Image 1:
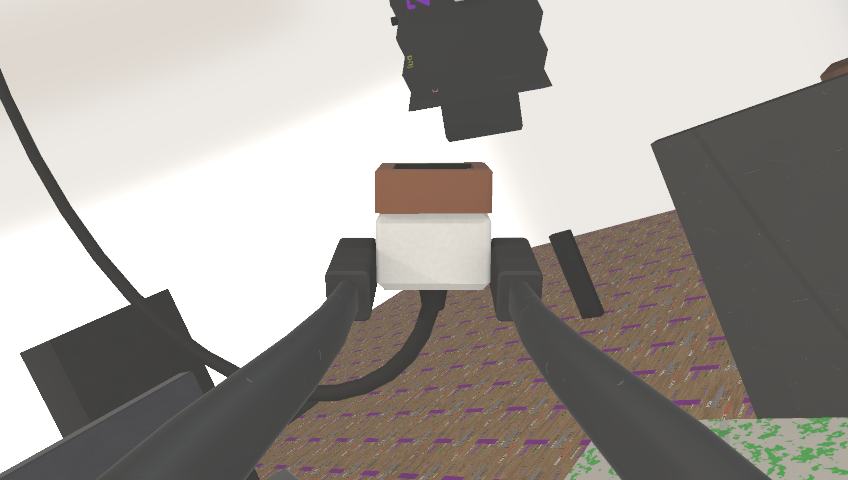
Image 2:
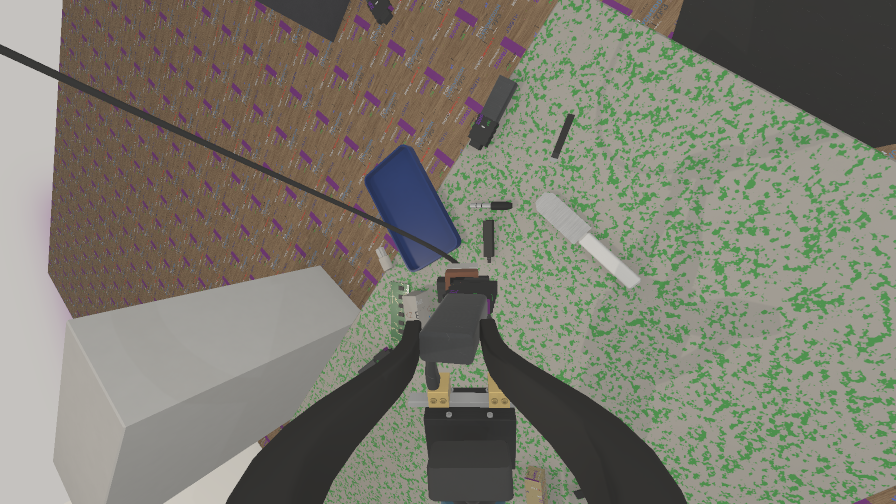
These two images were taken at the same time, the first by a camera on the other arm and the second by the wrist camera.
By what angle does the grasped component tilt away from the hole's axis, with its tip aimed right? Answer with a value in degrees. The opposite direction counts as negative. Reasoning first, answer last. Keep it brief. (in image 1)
Tip at (483, 135)
20 mm back along its center line: (468, 33)
If it were straight, that would be at (485, 31)
The difference has a component of 16.9 px left
At about 5.15 px/mm, that's 16.9 / 5.15 = 3.3 mm
Its rear end leans asin(3.3 / 20) = 9° that way, so its tip points right
Answer: +9
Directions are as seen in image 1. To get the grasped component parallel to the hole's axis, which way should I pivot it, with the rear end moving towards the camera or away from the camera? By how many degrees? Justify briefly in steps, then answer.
If it were straight, the grasped component would be seen about 87° from end-on
It's seen about 88° from end-on
Its rear end leans 88 - 87 = 1° away from the camera, so its tip points towards the camera
Answer: 1 deg towards
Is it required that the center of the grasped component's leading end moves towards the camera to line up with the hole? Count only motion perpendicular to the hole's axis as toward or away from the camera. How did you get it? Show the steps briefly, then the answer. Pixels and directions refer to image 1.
Image 1: tip at (483, 135), hole at (433, 166)
Image 2: tip at (476, 283), hole at (461, 284)
Let g be the gap along the axis, d the offset away from image 1's camera, and s the offset to the right in image 1
s ≈ 10.0 mm
In image 1 it looks 6.1 mm out along the axis: 0.99 g + 0.1 d = 6.1
In image 2 it looks -1.1 mm out along the axis: 0.34 g - 0.94 d - 0.09 s = -1.1
Solving: g = 5.9 mm, d = 2.4 mm
Answer: Yes
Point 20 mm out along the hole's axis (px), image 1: (433, 62)
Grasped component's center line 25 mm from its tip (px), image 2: (470, 297)
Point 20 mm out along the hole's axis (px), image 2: (460, 295)
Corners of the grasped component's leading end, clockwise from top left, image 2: (465, 277), (487, 277), (487, 290), (466, 289)
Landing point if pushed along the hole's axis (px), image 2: (476, 280)
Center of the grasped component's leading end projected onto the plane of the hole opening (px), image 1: (482, 165)
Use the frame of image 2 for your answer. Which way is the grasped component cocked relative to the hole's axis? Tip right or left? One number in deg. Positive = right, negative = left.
+9
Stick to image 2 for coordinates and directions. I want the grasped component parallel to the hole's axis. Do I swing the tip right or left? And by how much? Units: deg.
9 deg left
